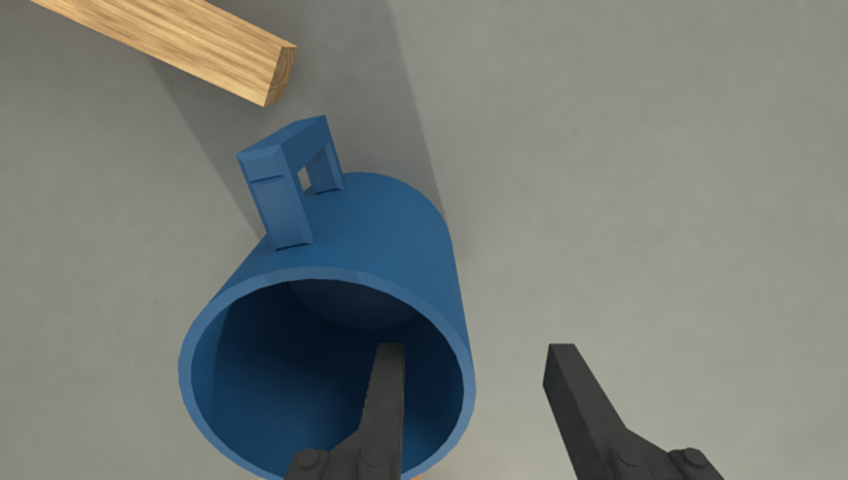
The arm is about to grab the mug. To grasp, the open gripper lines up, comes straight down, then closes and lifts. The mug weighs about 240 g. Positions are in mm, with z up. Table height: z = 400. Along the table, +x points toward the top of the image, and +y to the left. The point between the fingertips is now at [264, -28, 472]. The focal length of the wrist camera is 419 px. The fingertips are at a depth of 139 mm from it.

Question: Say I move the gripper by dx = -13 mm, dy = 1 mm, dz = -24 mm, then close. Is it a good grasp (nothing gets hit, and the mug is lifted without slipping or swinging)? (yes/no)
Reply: yes

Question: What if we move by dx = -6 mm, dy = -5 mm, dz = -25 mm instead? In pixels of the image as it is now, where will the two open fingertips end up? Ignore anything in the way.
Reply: [418, 333] and [537, 334]

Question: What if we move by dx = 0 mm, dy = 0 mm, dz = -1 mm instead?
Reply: [404, 362] and [544, 362]

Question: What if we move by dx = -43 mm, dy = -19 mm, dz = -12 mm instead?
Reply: [454, 428] and [570, 428]

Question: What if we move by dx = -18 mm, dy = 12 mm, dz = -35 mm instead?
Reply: [380, 342] and [490, 342]

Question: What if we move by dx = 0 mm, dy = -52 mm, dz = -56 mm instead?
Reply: [523, 279] and [625, 280]

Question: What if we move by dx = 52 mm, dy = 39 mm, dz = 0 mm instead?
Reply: [261, 220] and [428, 221]

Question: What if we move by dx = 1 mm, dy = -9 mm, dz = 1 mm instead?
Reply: [432, 363] and [574, 363]
